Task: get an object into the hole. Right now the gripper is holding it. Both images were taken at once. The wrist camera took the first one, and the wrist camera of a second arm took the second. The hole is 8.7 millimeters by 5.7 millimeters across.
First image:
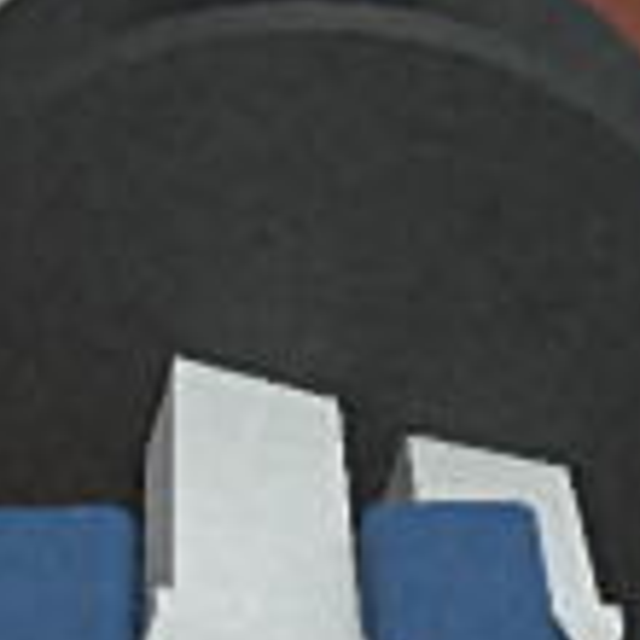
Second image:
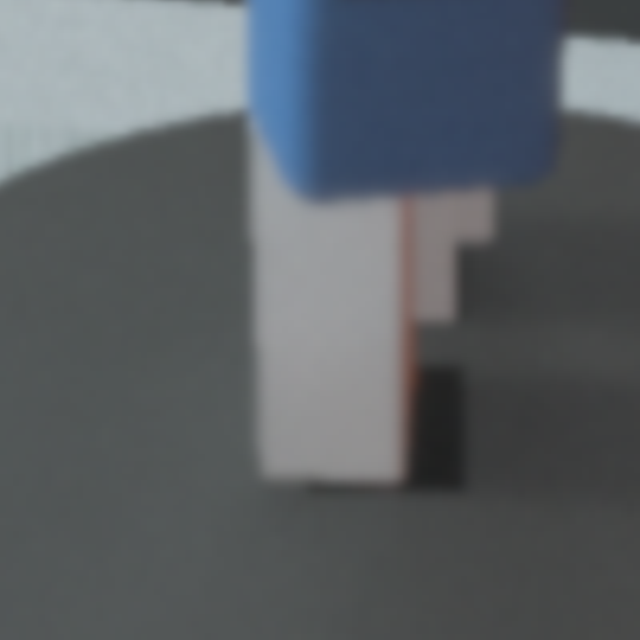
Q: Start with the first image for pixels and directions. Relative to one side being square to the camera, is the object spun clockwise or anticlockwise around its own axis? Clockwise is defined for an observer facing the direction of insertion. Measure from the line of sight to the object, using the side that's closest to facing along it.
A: clockwise
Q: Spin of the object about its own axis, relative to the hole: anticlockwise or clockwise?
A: clockwise
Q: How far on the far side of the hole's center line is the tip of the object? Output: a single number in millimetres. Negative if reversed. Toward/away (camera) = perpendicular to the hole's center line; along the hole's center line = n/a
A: -1.8
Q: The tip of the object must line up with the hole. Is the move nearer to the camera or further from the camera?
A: further
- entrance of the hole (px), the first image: [236, 454]
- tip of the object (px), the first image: [242, 422]
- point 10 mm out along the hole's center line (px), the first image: [240, 553]
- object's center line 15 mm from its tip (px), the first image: [247, 573]
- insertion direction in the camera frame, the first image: [-0.04, -0.48, 0.87]
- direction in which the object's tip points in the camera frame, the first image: [-0.04, -0.48, 0.87]
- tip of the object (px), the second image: [339, 425]
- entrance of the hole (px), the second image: [388, 426]
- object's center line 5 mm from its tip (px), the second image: [337, 307]
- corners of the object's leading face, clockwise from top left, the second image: [280, 365], [413, 369], [401, 487], [261, 483]
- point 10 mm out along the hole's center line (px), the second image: [387, 185]
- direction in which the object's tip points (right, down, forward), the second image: [0.00, 0.82, 0.58]
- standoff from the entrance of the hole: 0.2 mm
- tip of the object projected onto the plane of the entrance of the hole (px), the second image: [339, 428]
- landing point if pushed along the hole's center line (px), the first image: [242, 421]
